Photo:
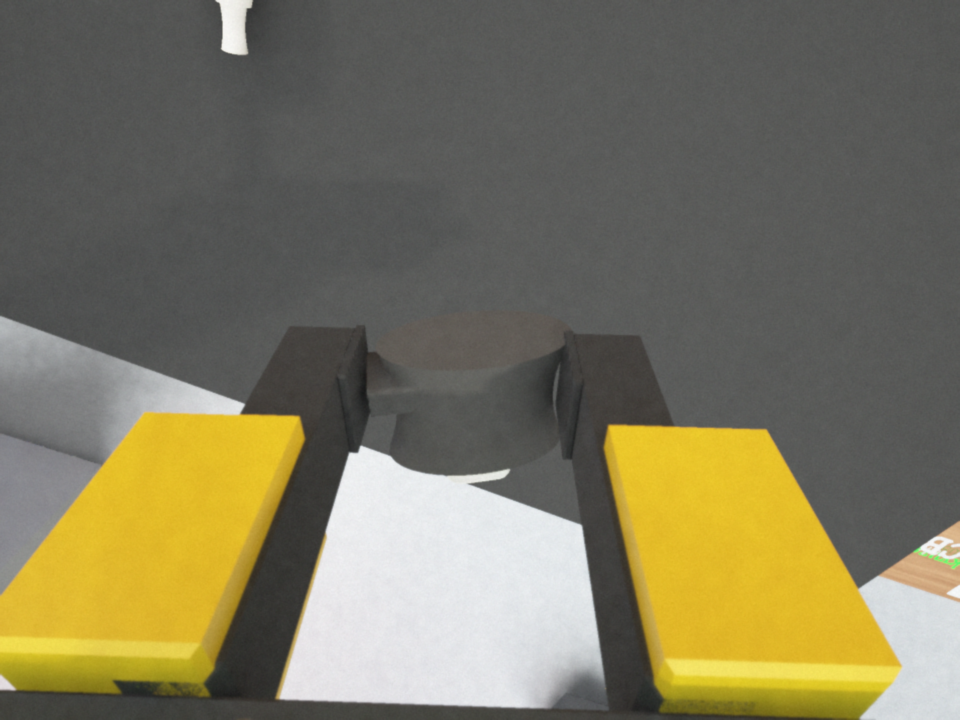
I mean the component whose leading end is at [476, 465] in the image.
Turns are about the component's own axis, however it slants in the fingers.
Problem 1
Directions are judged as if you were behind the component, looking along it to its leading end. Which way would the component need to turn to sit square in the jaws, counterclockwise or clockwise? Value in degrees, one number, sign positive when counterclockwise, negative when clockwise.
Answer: -11.9

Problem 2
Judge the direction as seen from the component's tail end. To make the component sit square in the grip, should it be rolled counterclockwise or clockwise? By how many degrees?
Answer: Clockwise, 11.9°

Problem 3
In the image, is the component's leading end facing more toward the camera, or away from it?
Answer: Away

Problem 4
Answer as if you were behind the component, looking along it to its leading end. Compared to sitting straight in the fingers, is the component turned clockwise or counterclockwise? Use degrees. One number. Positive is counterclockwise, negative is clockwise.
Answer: 11.9
